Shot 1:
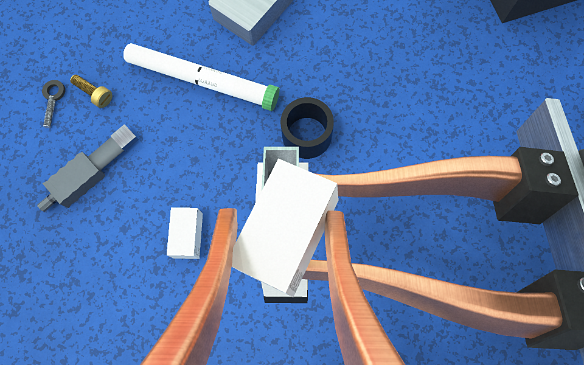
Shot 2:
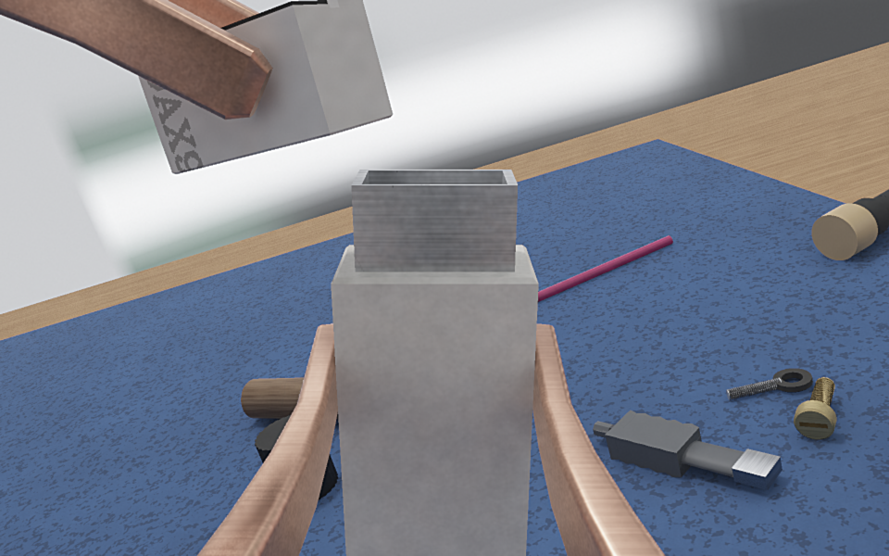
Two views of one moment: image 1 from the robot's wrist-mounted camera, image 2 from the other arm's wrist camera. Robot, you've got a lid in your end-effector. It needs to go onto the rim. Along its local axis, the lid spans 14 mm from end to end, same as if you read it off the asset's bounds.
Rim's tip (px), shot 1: [280, 178]
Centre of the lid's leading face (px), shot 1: [289, 235]
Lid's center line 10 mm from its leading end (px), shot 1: [284, 226]
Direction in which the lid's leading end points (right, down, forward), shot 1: [0.11, 0.29, 0.95]
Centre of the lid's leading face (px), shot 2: [283, 146]
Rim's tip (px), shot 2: [435, 176]
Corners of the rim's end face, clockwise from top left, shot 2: [359, 169], [511, 169], [517, 185], [351, 185]
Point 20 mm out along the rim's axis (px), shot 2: [434, 6]
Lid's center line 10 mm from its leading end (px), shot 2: [257, 61]
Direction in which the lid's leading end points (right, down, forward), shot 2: [0.25, 0.94, 0.24]
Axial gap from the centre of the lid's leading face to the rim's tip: 4.3 mm
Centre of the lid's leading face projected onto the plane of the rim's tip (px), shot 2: [285, 181]
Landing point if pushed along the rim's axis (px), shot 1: [290, 243]
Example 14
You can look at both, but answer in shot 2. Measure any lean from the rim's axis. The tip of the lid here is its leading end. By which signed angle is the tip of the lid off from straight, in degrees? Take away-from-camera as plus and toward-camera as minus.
-7°
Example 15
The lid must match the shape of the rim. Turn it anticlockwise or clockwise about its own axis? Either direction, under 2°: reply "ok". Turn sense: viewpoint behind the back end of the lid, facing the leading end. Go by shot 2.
Anticlockwise
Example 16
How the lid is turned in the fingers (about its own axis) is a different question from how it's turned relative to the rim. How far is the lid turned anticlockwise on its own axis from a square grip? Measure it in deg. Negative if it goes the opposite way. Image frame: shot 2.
-25
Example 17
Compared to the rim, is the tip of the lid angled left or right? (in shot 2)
Right.
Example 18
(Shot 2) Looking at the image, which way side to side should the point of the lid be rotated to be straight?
Left
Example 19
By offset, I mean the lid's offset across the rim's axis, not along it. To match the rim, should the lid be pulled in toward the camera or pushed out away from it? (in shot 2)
Pushed out
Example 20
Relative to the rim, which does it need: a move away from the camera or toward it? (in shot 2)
away
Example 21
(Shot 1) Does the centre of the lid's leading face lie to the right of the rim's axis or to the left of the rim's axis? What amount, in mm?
1.4 mm right
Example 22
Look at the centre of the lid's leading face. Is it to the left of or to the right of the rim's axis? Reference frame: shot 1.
Right
